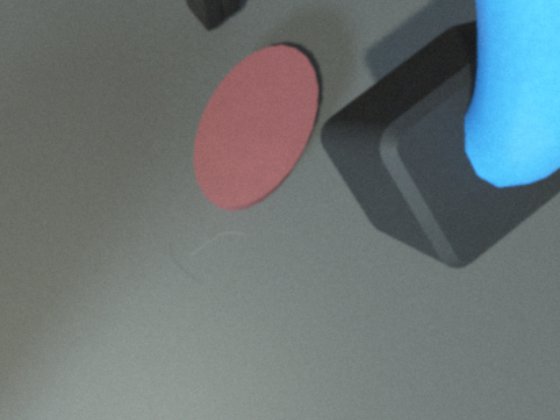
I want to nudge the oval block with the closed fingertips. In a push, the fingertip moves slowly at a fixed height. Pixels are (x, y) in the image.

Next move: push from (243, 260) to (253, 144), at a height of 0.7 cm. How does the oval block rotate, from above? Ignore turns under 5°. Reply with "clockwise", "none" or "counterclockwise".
none

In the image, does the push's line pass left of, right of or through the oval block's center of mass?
Through it

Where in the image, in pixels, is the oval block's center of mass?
(256, 129)

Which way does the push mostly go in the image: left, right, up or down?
up
